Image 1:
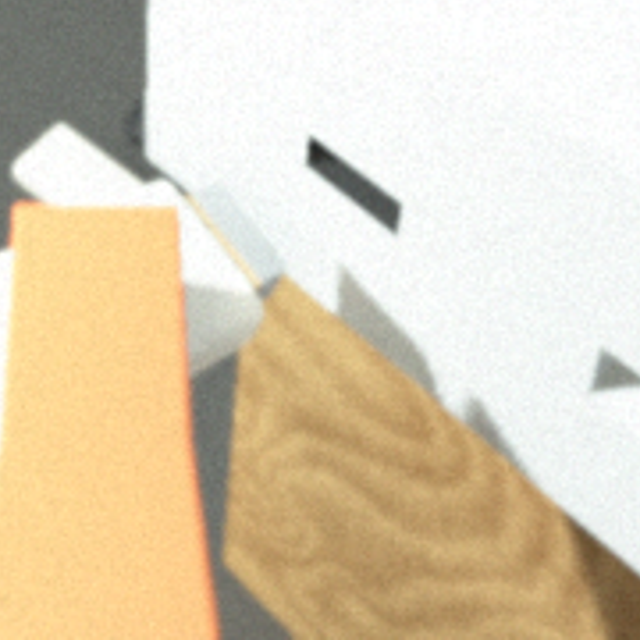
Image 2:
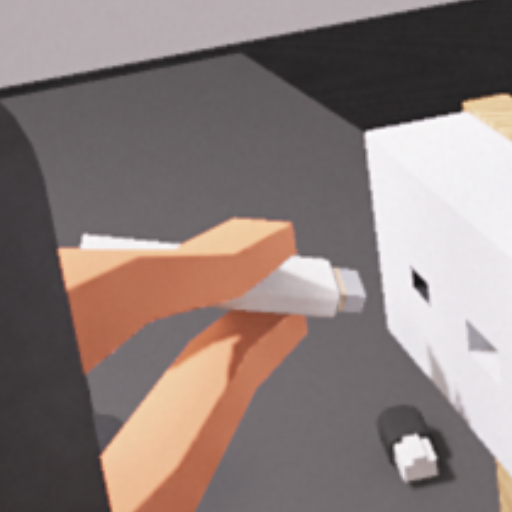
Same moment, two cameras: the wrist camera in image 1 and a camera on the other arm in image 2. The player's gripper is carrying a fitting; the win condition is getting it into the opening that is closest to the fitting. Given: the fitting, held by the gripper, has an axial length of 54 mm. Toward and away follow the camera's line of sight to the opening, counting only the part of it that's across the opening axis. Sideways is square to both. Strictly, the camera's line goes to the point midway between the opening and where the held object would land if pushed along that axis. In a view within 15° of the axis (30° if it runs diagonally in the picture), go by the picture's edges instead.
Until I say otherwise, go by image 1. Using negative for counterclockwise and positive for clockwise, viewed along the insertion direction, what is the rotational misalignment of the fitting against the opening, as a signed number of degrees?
+10°

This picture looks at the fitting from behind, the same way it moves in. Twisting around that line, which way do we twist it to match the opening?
Counterclockwise.

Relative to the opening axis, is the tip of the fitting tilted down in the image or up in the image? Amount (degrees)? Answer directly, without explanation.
Down, 11°

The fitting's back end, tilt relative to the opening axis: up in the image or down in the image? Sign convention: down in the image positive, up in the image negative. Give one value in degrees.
-11

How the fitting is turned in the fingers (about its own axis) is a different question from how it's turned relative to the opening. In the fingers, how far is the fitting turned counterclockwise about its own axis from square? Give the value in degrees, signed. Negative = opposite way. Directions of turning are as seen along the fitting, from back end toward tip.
-9

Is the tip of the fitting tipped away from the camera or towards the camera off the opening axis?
Away

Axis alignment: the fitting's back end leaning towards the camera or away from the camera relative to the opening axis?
Towards

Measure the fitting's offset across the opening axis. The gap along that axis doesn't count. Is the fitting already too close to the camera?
No

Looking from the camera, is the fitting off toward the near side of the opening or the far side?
Far side

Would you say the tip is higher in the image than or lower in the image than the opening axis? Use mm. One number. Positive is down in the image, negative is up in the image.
-3.2

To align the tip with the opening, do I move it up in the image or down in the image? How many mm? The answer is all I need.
Down, 3.2 mm

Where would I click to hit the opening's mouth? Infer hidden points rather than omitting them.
(352, 184)

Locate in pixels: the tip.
(246, 236)

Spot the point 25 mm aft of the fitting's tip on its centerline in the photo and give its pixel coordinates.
(42, 343)

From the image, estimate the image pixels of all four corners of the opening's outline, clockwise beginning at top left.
(307, 130), (403, 203), (397, 238), (304, 165)

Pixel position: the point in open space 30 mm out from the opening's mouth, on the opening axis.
(136, 397)

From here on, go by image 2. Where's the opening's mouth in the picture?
(420, 285)

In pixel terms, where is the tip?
(359, 291)

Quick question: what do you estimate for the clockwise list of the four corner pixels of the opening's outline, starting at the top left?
(409, 264), (428, 283), (431, 307), (412, 287)

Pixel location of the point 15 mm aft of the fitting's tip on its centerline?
(285, 284)

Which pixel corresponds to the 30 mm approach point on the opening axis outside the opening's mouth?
(275, 319)

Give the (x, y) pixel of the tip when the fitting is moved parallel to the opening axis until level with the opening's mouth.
(414, 278)

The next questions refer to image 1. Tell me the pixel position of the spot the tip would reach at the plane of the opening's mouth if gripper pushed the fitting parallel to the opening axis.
(325, 161)

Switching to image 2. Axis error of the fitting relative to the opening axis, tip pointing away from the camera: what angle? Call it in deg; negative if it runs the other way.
3

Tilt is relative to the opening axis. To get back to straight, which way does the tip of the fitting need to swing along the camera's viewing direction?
Toward the camera
